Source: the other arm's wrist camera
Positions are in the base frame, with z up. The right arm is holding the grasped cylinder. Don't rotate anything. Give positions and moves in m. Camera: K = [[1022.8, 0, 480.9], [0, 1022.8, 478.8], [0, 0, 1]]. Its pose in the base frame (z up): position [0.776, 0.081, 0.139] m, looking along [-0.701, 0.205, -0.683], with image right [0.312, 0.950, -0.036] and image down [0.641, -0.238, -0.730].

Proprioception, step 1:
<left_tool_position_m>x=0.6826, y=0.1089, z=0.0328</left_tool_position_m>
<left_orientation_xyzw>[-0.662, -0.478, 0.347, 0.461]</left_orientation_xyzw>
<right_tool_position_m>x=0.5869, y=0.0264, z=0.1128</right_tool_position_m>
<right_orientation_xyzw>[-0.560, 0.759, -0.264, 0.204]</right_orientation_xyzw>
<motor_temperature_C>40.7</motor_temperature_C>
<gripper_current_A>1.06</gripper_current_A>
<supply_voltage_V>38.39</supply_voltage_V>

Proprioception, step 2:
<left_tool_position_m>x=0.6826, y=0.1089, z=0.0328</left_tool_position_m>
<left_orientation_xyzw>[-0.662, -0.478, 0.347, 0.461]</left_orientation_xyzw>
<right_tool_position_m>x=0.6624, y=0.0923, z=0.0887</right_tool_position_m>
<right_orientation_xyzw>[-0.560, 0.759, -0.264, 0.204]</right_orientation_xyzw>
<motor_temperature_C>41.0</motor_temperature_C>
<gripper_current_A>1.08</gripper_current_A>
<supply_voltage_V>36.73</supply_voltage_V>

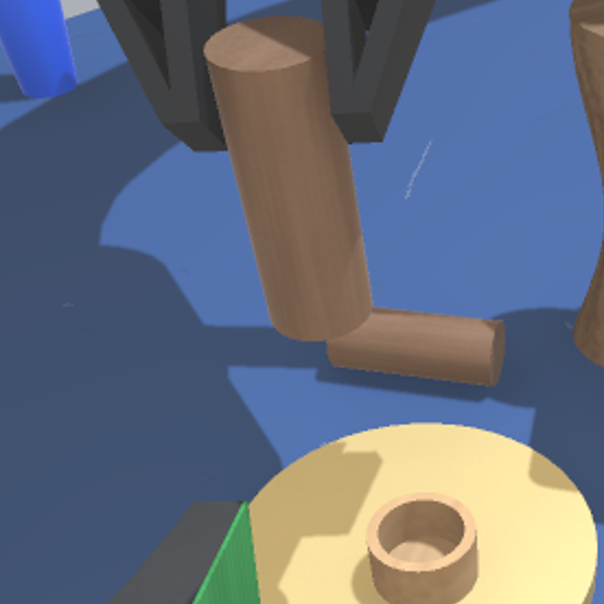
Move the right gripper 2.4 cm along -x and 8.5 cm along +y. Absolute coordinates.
x=0.6384, y=0.1773, z=0.0887

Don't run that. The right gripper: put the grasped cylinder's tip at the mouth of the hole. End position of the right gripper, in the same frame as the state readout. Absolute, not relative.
x=0.6652, y=0.1022, z=0.0442
